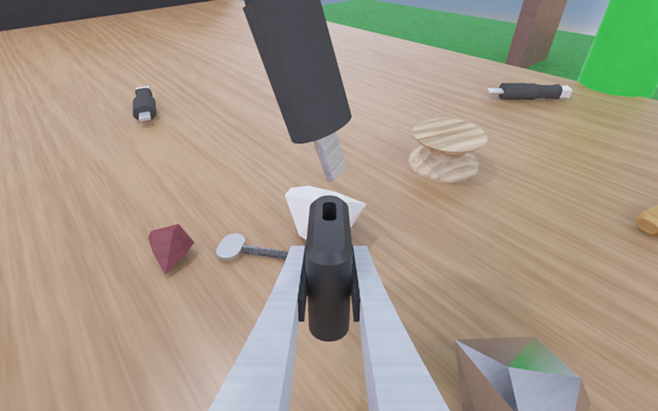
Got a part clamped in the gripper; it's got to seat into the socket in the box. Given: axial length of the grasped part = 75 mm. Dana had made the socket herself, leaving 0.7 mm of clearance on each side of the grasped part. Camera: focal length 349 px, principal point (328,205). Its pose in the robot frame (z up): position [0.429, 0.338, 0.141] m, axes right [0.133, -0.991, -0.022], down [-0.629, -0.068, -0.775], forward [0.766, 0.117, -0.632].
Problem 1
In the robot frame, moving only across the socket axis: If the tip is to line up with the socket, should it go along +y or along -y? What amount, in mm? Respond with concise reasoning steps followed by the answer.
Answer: Move right ≈ -2.0 mm, along [0.12, -0.99, -0.02]
Move to the far side ≈ 0.5 mm, along [0.98, 0.12, -0.16]
y: -2.0 × -0.99 + 0.5 × 0.12 = 2.0 mm
Final answer: +y, 2.0 mm

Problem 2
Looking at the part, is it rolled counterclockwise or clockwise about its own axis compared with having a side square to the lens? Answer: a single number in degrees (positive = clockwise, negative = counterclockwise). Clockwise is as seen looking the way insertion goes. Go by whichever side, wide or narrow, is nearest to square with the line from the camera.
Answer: 32

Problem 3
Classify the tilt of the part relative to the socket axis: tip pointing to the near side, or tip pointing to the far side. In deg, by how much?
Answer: 0 degrees

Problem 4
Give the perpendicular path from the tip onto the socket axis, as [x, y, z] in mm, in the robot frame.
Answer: [0.2, 2.0, 0.0]

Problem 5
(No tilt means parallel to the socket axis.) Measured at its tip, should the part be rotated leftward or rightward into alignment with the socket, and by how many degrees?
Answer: Leftward, 17°

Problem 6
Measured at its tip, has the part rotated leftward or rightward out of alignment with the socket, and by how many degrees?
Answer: Rightward, 17°

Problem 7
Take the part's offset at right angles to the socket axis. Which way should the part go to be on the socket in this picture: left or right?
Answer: left

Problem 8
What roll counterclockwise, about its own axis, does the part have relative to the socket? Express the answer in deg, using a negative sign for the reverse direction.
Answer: -26

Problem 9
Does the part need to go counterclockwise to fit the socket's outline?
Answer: Yes

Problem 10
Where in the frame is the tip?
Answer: (336,173)

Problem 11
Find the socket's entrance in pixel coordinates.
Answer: (329,211)

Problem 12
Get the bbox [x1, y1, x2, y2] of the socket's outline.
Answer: [322, 202, 336, 220]

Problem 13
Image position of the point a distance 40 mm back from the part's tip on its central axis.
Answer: (285,12)

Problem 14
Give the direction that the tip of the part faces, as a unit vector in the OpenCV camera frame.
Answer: [0.29, 0.83, 0.47]

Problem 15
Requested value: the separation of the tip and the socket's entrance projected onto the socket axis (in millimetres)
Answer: 12.3 mm

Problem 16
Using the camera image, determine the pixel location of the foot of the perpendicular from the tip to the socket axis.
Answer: (329,172)

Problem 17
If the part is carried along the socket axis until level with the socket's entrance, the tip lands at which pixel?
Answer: (336,211)
